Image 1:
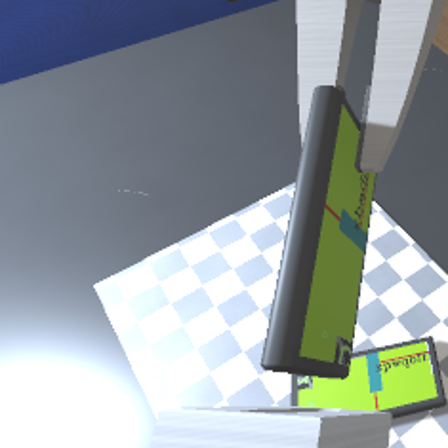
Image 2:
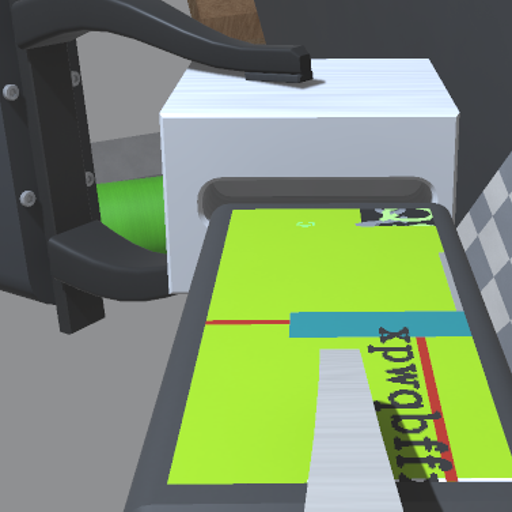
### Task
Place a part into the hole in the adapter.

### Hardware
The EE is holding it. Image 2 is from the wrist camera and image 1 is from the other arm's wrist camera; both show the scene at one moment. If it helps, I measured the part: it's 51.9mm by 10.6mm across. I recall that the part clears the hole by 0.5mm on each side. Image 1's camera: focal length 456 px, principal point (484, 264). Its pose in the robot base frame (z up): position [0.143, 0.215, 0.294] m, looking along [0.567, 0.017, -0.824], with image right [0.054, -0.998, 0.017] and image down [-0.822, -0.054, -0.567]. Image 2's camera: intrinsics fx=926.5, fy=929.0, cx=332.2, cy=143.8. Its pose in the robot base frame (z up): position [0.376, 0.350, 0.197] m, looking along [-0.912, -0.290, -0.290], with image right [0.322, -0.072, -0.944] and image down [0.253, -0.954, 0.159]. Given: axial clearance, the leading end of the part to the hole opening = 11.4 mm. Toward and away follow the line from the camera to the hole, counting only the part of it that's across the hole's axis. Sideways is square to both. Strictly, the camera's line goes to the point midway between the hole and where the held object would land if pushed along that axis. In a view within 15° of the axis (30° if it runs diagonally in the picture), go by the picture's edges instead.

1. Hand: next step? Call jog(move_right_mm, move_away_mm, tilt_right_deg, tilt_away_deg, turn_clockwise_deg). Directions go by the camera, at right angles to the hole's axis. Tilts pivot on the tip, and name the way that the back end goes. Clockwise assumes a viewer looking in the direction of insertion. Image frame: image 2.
jog(-2.8, -0.1, 0, 0, 0)
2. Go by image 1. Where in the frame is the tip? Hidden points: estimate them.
(310, 375)
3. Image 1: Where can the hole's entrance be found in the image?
(300, 410)
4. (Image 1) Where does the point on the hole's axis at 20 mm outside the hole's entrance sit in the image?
(310, 349)
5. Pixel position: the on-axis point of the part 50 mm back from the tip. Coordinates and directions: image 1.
(332, 239)
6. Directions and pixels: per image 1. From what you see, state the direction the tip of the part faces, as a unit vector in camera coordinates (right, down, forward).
[-0.06, 0.96, -0.29]
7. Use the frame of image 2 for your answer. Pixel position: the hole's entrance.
(317, 205)
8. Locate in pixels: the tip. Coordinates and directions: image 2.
(331, 223)
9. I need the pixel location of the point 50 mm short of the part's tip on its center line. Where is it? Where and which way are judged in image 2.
(335, 336)
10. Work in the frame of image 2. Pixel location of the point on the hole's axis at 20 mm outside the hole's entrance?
(318, 239)
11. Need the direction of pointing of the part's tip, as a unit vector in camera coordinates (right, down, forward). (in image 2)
[-0.02, -0.29, 0.96]
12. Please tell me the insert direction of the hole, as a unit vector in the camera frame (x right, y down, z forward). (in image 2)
[-0.02, -0.29, 0.96]
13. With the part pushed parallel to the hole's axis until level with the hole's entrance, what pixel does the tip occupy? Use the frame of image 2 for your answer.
(330, 205)
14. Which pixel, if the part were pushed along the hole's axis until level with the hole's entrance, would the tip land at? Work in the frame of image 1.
(304, 409)
